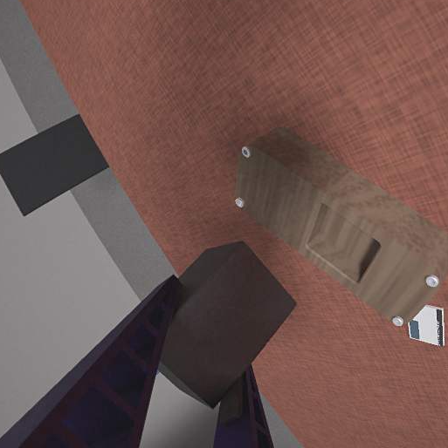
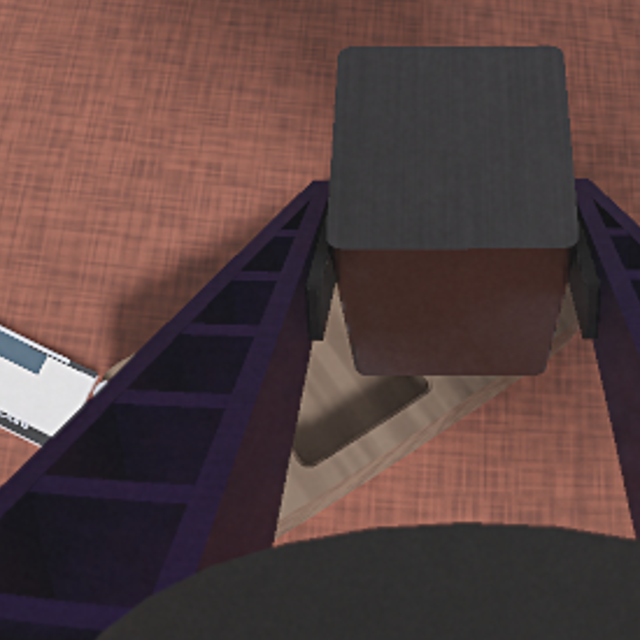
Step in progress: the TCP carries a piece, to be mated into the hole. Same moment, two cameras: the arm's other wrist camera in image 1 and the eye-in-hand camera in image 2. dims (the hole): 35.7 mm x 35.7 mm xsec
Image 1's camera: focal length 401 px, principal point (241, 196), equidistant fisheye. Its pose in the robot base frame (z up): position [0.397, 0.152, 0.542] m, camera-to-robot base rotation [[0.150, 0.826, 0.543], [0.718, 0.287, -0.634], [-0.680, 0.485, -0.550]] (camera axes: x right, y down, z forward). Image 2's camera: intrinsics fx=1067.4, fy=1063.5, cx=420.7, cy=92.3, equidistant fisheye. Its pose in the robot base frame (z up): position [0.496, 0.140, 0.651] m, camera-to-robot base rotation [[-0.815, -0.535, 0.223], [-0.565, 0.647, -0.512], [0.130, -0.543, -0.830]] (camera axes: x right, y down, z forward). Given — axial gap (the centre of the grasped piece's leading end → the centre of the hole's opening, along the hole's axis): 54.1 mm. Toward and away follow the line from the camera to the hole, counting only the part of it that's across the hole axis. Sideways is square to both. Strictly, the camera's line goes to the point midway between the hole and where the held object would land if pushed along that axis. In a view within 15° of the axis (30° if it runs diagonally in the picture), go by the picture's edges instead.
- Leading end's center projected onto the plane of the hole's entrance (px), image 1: (321, 211)
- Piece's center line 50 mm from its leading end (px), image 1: (169, 365)
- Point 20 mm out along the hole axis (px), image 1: (317, 269)
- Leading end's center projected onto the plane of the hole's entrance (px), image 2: (415, 375)
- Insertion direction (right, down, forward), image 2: [-0.13, 0.54, 0.83]
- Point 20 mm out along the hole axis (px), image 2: (331, 337)
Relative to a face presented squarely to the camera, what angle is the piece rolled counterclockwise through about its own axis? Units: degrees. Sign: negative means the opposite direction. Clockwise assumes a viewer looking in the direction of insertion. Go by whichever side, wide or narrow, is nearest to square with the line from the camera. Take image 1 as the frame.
-21
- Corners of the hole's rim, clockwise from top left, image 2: (222, 343), (347, 270), (432, 386), (306, 466)
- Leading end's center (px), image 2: (450, 289)
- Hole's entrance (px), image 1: (340, 245)
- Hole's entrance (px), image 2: (327, 365)
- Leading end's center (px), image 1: (248, 276)
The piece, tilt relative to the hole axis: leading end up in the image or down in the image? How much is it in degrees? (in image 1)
Up, 7 degrees
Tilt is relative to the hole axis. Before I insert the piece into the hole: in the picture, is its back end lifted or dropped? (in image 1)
Dropped
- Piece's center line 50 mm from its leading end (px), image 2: (451, 152)
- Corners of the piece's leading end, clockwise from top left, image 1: (204, 249), (243, 240), (298, 305), (253, 304)
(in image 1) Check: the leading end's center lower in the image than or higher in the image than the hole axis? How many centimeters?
Higher, 1.90 cm
